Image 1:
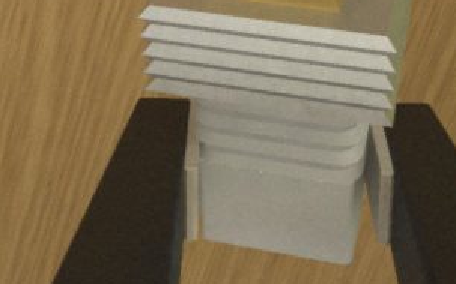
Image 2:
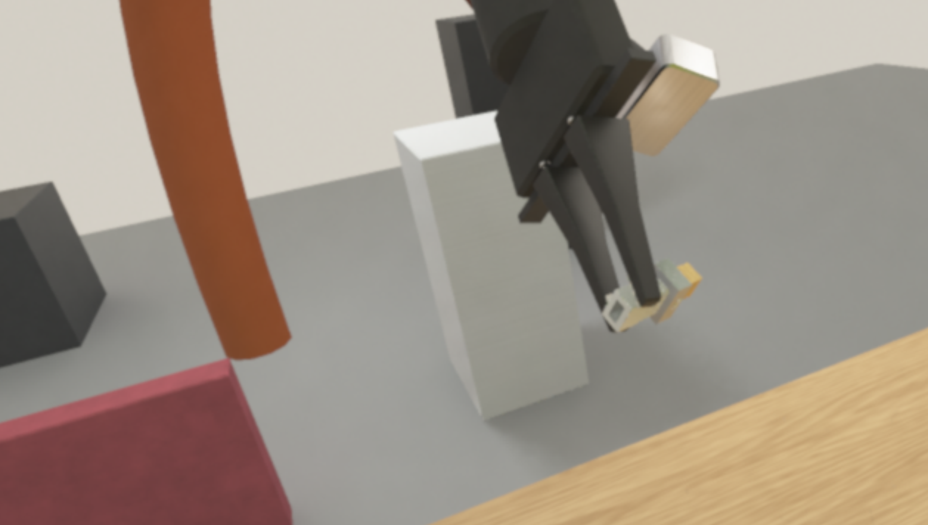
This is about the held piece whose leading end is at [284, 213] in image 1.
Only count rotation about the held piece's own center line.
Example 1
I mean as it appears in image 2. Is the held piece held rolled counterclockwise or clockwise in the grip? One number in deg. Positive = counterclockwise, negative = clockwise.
+13
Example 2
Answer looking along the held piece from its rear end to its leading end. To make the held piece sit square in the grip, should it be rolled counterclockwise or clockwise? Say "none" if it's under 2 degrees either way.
Counterclockwise
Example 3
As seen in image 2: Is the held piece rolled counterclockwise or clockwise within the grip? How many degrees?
13 degrees counterclockwise
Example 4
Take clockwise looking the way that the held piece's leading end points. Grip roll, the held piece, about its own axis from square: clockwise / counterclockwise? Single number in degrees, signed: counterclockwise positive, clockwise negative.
-13
